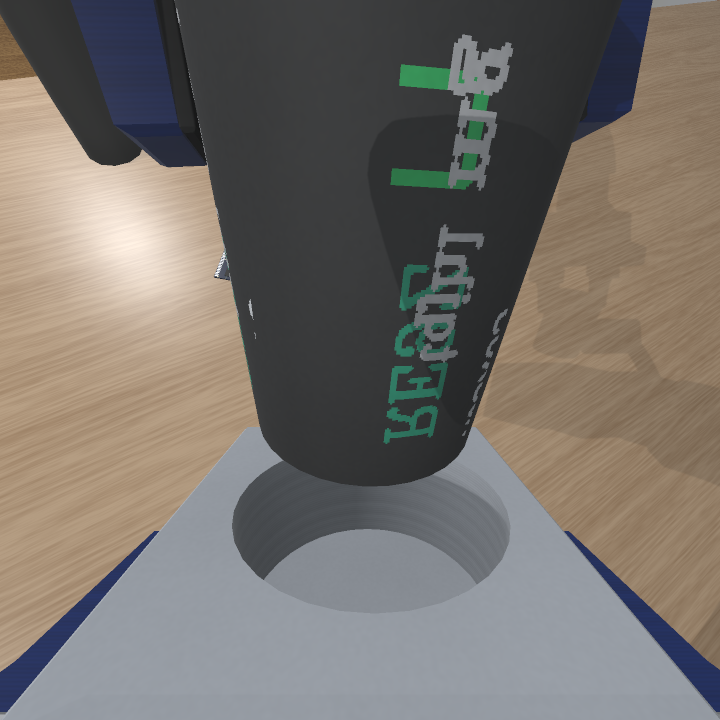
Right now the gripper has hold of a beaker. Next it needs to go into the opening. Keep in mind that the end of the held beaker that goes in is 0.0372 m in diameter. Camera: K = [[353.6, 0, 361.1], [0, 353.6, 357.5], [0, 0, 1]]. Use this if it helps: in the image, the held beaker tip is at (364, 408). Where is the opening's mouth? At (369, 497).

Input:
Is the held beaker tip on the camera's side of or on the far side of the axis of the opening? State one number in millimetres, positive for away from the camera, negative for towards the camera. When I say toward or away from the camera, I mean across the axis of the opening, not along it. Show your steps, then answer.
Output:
Tip at (364, 408), opening at (369, 497)
Gap along the axis ≈ 14.6 mm
Pushed straight in, it lands at (364, 481)
Its miss has a component of 15.5 px away from the camera
Scale that way ≈ 3.0 px/mm
Offset = 15.5 / 3.0 = 5.2 mm
Final answer: 5.2
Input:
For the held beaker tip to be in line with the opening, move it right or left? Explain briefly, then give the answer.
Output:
Tip at (364, 408), opening at (369, 497)
Gap along the axis ≈ 14.6 mm
Pushed straight in, it lands at (364, 481)
Its miss has a component of 5.7 px left
Scale that way ≈ 5.45 px/mm
Offset = 5.7 / 5.45 = 1.0 mm
Final answer: right
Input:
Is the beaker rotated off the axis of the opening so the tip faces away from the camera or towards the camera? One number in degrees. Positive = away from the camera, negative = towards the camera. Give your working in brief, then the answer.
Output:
If it were straight, the beaker would be seen about 71° from end-on
It's seen about 56° from end-on
Its back end leans 71 - 56 = 15° towards the camera, so its tip points away from the camera
Final answer: 15
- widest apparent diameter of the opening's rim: 278 px
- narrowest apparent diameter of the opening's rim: 169 px
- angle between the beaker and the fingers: 16°
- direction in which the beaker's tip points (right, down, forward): [-0.05, 0.89, 0.44]
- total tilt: 16°
